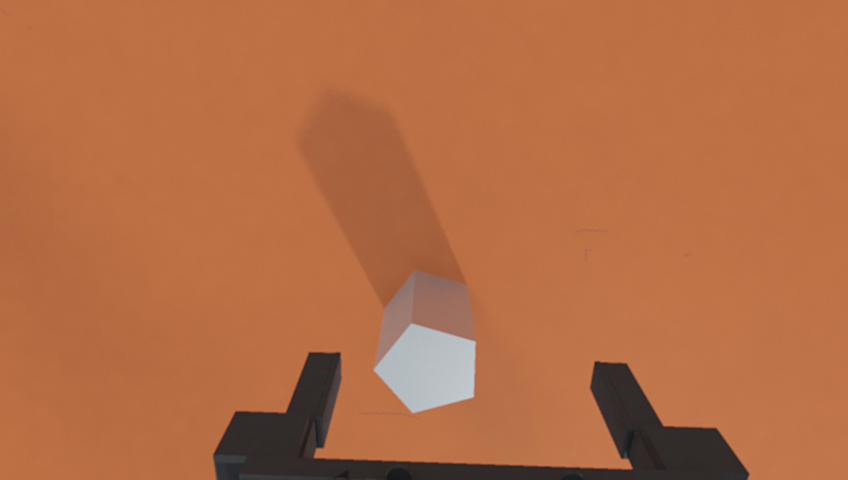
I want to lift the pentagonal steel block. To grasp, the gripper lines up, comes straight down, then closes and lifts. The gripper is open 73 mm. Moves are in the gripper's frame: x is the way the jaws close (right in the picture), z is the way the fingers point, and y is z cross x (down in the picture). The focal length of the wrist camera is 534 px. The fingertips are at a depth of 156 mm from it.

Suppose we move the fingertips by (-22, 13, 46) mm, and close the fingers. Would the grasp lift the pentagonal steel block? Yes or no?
Yes

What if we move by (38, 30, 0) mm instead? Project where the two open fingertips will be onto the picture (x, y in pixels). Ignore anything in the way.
(466, 451) and (699, 459)

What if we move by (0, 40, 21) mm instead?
(353, 426) and (558, 434)

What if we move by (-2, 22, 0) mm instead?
(335, 424) and (573, 433)

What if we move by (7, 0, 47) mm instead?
(381, 293) and (576, 299)
